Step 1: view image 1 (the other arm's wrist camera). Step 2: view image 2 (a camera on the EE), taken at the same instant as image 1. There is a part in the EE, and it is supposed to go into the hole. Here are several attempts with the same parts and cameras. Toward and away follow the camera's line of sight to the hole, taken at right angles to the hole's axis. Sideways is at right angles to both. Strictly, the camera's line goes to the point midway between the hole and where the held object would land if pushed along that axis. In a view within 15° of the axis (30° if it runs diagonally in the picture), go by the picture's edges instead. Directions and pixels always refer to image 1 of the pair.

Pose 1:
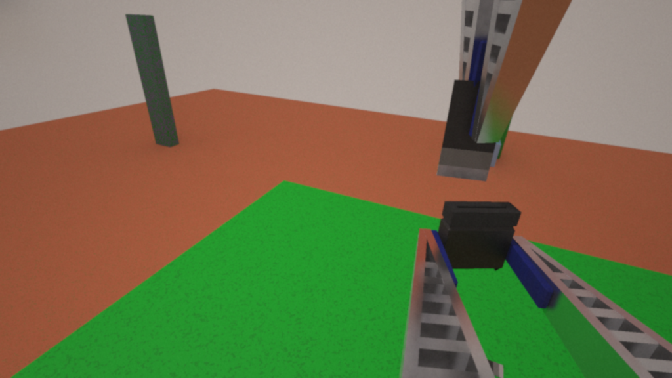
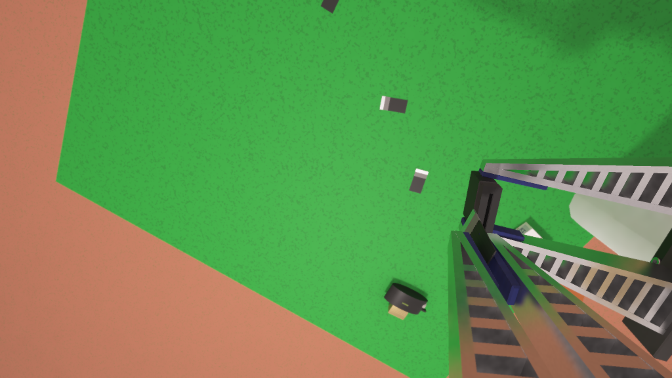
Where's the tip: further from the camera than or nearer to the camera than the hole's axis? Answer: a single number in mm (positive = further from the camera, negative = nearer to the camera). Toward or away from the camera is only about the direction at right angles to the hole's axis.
6.0
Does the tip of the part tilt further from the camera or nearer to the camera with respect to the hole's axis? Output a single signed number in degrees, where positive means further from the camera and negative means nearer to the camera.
-1.0
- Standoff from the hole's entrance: 5.9 mm

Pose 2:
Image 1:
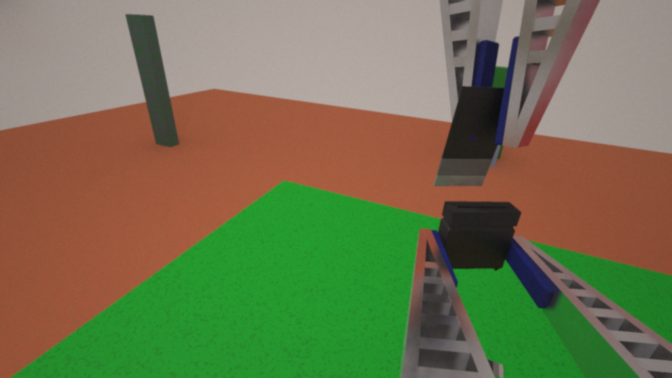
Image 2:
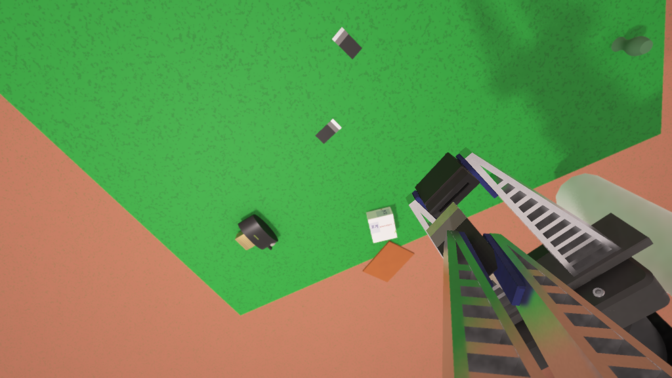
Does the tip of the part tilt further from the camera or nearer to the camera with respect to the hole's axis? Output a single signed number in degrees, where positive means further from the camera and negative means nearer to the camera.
7.6
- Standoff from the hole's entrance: 6.1 mm
